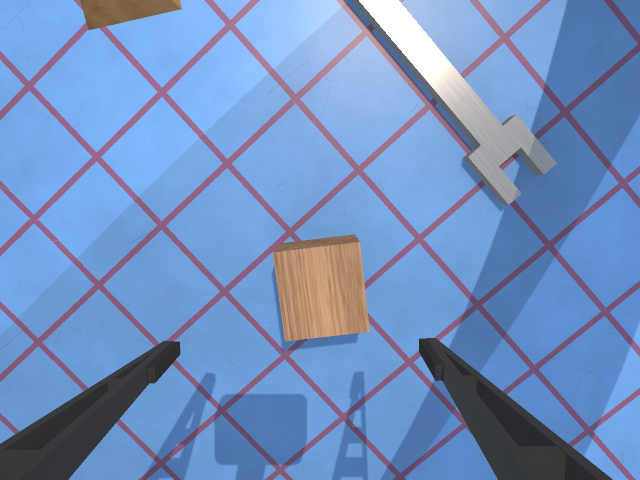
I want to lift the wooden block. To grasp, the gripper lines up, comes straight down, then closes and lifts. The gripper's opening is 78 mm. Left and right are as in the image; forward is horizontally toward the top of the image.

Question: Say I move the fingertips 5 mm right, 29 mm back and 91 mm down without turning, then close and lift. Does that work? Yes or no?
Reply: No

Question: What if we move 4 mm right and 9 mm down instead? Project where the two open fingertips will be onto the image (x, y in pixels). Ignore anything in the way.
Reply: (202, 337) and (425, 335)

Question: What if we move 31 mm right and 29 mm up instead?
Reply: (261, 391) and (566, 388)
